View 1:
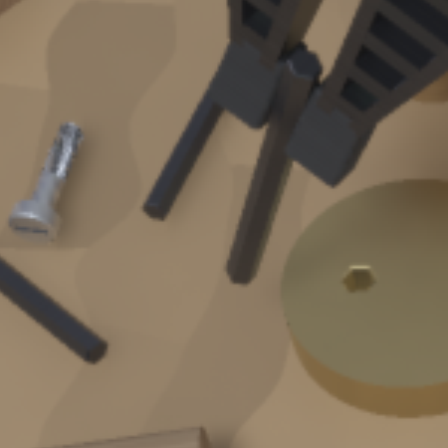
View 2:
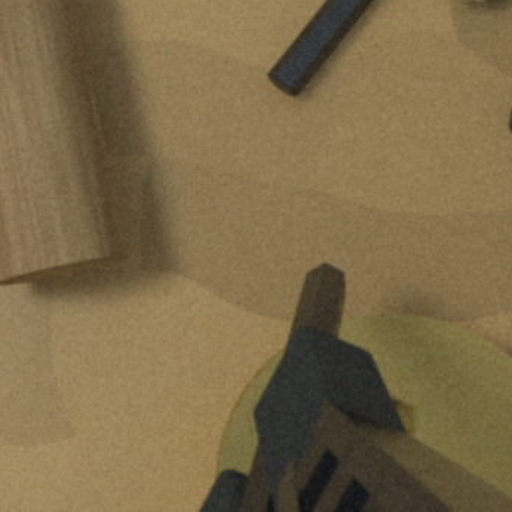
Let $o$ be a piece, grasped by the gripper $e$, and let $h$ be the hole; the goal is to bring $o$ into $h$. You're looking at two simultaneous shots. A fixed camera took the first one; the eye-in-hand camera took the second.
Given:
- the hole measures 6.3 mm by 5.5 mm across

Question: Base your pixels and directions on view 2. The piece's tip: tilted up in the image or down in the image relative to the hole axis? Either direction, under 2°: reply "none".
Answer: up
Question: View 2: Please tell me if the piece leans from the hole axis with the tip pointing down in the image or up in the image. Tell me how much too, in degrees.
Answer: 19° up
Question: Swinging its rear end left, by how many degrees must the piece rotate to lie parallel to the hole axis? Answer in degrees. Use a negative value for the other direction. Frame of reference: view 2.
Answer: -10
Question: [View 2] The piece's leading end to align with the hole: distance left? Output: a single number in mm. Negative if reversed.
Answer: -10.3
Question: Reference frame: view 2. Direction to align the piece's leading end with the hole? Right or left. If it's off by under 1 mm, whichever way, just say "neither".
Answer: right
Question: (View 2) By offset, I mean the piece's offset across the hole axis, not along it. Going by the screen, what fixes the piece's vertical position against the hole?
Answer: Bring it lower
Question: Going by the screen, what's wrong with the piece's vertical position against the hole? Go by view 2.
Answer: It's high
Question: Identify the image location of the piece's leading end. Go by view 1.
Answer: (240, 272)
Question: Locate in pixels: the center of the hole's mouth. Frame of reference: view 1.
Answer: (359, 278)
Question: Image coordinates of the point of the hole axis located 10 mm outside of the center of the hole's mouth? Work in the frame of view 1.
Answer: (351, 246)
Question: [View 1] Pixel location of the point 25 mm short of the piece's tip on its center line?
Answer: (259, 211)
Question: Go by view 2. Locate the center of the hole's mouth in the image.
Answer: (394, 421)
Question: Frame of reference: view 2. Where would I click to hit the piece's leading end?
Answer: (326, 282)
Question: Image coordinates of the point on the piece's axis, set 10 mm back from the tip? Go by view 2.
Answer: (321, 305)
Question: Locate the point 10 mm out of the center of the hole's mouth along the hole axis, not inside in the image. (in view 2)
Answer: (406, 425)
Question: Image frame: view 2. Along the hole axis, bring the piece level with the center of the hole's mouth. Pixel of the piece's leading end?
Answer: (315, 287)
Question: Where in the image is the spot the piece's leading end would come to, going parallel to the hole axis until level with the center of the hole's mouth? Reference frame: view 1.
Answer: (254, 319)
